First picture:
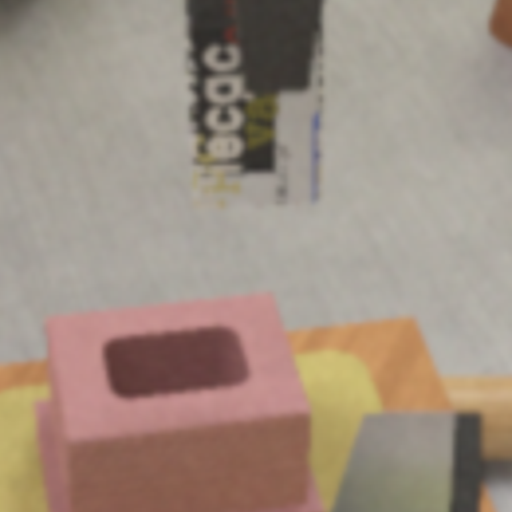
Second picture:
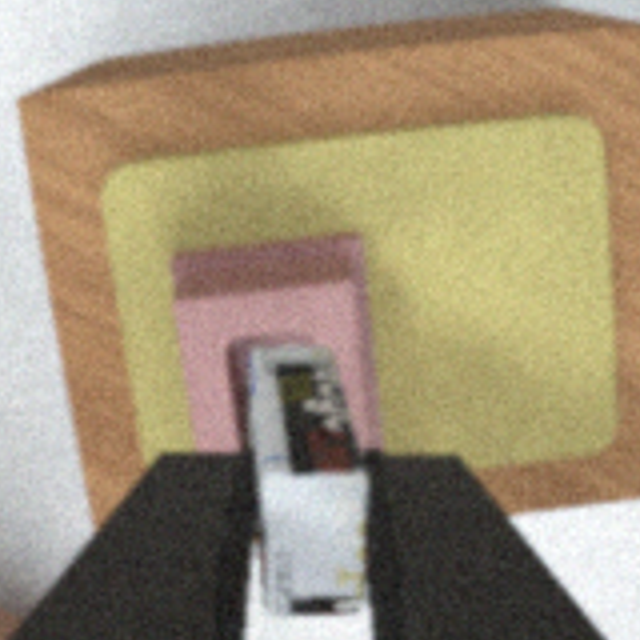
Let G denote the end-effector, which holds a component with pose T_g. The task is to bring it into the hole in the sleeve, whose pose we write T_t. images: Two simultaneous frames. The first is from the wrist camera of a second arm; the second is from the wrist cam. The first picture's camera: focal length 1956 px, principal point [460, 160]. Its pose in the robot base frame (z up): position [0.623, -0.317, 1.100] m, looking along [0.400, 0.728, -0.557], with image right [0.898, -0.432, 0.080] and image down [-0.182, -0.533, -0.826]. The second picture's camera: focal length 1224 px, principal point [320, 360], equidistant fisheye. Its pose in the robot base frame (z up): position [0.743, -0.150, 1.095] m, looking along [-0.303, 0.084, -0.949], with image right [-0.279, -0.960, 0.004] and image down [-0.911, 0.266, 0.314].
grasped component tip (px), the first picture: [255, 182]
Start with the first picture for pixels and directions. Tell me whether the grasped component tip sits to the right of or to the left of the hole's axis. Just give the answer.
right
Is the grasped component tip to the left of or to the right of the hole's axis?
right
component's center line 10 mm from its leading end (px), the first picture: [254, 117]
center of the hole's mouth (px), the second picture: [276, 395]
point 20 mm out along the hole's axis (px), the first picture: [175, 239]
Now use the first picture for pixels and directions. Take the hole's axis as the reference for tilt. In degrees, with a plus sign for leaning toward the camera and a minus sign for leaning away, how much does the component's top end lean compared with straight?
+5°
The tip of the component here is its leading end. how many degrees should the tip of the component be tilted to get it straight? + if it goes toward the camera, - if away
+5°
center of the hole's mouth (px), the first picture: [175, 361]
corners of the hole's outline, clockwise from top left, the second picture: [223, 339], [313, 329], [328, 450], [240, 459]
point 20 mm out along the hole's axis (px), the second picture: [271, 449]
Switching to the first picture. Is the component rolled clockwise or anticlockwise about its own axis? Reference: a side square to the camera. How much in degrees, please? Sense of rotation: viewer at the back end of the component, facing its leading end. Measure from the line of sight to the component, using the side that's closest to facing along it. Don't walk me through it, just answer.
anticlockwise, 4 degrees
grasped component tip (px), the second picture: [291, 407]
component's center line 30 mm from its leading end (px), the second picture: [311, 529]
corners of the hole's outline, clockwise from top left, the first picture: [98, 339], [235, 323], [254, 384], [111, 401]
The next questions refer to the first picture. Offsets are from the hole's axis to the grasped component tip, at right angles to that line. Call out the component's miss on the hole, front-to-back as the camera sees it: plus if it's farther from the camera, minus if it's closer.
-2.1 mm
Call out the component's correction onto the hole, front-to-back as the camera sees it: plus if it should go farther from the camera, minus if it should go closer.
+2.1 mm
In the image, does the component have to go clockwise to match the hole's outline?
No.
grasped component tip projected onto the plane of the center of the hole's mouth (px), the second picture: [295, 331]
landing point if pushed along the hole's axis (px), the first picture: [250, 372]
